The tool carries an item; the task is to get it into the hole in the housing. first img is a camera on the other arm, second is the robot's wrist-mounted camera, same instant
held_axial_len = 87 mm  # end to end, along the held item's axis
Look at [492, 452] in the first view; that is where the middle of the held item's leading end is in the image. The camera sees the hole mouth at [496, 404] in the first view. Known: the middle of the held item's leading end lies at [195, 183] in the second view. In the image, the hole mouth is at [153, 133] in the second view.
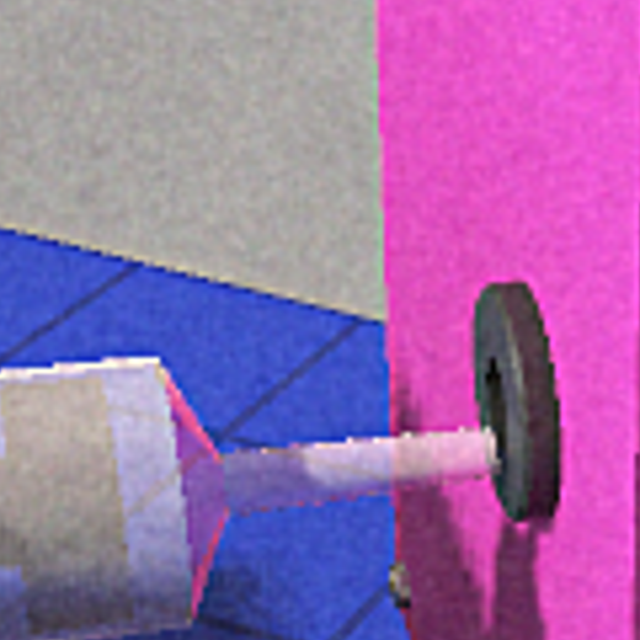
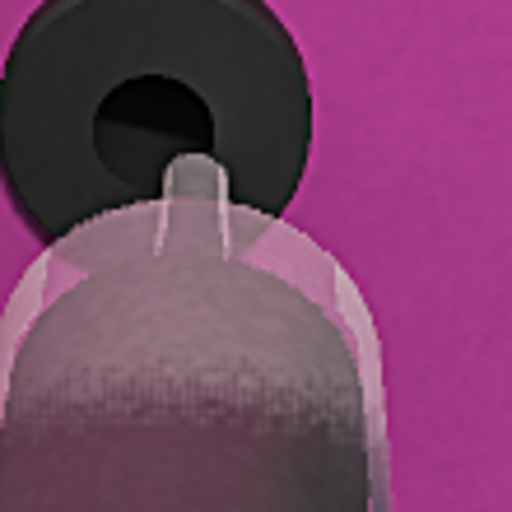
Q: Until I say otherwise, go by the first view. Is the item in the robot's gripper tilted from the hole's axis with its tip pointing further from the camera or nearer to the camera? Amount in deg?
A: 0.0°

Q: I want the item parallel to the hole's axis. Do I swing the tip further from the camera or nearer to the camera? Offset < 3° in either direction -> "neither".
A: neither

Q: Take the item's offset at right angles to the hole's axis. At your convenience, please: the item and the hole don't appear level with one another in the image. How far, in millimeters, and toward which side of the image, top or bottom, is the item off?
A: Toward the bottom, 3.2 mm

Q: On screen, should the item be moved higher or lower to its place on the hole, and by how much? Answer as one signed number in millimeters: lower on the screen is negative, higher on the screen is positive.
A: +3.2 mm

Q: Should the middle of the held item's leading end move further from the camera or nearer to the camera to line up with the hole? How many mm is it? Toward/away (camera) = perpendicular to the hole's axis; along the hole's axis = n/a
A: Further, 0.4 mm

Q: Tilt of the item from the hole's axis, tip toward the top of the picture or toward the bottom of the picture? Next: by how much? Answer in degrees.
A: 0.0°
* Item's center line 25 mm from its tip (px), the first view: [96, 500]
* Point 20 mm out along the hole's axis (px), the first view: [184, 440]
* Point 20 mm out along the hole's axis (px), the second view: [138, 318]
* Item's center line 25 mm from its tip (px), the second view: [184, 430]
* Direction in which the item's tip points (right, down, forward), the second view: [0.02, -0.61, 0.79]
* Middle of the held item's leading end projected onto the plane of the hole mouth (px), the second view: [195, 177]
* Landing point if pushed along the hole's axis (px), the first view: [503, 450]

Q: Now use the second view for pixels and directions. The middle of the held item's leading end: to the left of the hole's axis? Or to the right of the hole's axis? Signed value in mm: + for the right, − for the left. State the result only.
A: +2.3

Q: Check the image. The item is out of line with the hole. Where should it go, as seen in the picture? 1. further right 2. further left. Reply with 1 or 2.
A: 2
